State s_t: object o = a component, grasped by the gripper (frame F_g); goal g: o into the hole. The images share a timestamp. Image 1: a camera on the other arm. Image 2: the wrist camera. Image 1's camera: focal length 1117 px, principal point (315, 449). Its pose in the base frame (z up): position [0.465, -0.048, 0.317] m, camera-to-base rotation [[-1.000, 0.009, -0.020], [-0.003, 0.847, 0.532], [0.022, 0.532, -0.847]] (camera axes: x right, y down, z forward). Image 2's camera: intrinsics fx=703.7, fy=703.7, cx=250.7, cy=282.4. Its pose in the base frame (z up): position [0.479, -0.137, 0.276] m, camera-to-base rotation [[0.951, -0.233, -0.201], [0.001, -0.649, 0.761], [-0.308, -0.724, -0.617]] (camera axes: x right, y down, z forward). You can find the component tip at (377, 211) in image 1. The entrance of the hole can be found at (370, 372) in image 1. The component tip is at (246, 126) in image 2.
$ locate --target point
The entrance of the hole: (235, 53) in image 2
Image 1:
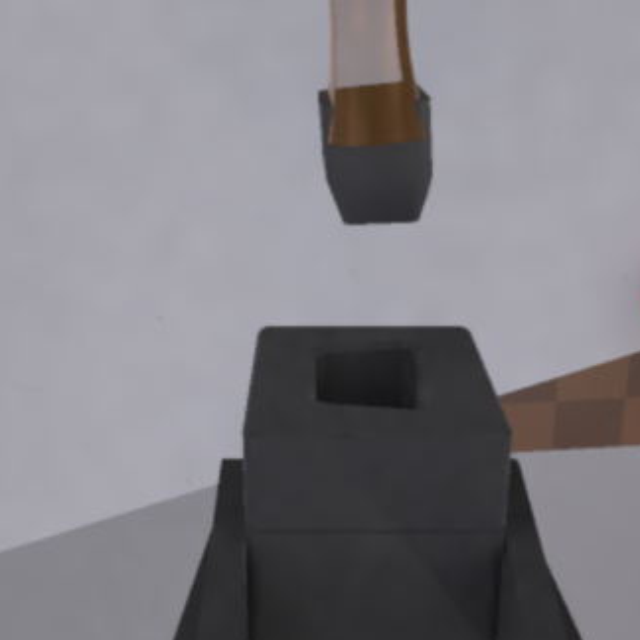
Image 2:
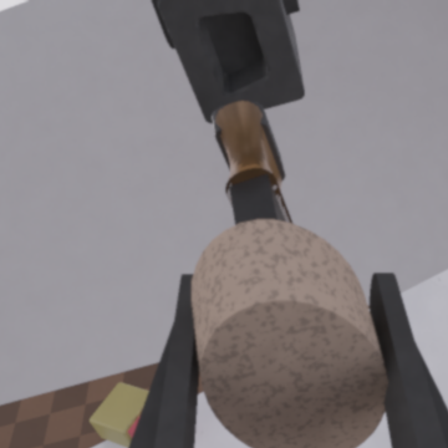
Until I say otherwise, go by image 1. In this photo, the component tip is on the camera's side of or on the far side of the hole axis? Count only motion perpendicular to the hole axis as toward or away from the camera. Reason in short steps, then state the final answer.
Image 1: leading end at (377, 211), hole at (370, 372)
Image 2: leading end at (246, 126), hole at (235, 53)
Let g be the gap along the axis, d the offset away from image 1's camera, and s the offset to the right in image 1
s ≈ 0.4 mm
In image 1 it looks 15.7 mm out along the axis: 0.94 g + 0.34 d = 15.7
In image 2 it looks 14.1 mm out along the axis: 0.51 g + 0.84 d + 0.17 s = 14.1
Solving: g = 13.7 mm, d = 8.4 mm
=> Far side

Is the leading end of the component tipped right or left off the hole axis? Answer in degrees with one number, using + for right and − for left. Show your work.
Leading end at (377, 211)
10 mm back along its center line: (371, 105)
If it were straight, that would be at (379, 104)
The difference has a component of 8.4 px left
At about 10.64 px/mm, that's 8.4 / 10.64 = 0.8 mm
Its back end leans asin(0.8 / 10) = 5° that way, so its leading end points right
=> 5
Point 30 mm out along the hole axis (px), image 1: (377, 39)
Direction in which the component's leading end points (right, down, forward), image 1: [0.08, 0.91, 0.40]
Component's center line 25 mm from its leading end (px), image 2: (262, 208)
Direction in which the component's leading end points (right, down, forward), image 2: [-0.12, -0.73, 0.68]
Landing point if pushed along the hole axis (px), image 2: (243, 87)
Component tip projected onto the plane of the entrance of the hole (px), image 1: (374, 344)
